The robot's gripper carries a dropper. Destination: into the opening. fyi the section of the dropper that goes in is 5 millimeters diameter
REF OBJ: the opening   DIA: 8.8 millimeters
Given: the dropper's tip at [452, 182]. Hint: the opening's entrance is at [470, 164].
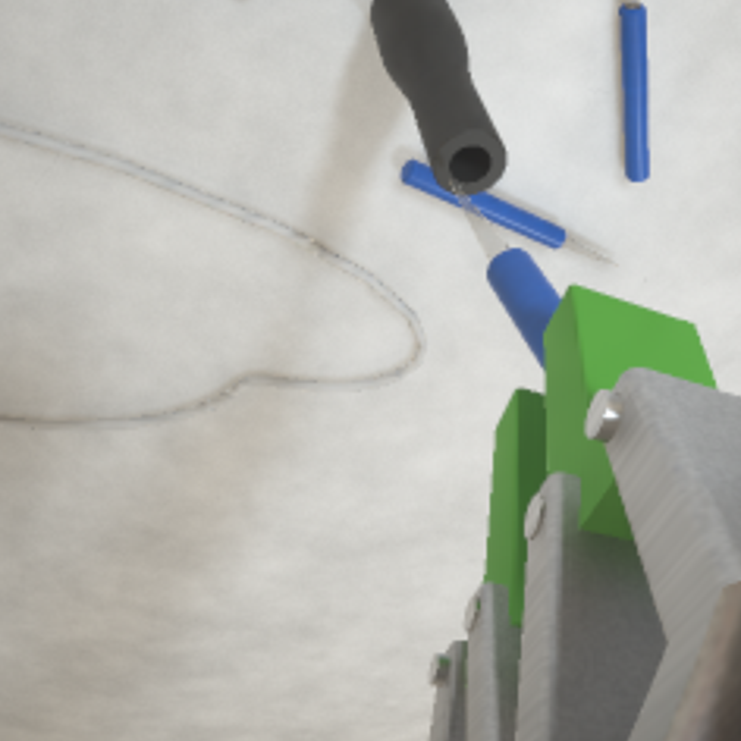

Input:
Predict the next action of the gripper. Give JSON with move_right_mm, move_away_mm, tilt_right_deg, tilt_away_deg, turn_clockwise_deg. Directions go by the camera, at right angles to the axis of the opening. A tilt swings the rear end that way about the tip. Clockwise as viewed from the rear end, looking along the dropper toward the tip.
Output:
{"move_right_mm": 4.7, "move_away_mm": -0.6, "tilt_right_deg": -8, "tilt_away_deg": 0, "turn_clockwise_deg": 0}
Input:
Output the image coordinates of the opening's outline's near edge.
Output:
[464, 147]
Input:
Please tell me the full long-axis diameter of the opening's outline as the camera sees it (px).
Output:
44 px
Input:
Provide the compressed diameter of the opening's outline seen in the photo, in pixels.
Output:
36 px
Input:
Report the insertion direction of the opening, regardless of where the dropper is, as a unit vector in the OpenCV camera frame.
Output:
[-0.28, -0.61, 0.74]
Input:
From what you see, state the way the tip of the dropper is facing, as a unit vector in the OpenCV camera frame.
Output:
[-0.40, -0.56, 0.73]
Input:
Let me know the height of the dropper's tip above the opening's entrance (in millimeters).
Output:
2.8 mm
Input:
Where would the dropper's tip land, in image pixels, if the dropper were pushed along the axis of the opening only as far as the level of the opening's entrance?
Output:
[449, 175]
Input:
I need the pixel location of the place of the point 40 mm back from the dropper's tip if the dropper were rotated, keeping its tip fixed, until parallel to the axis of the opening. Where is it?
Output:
[500, 315]
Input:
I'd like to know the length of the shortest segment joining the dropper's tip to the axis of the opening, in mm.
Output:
4.8 mm
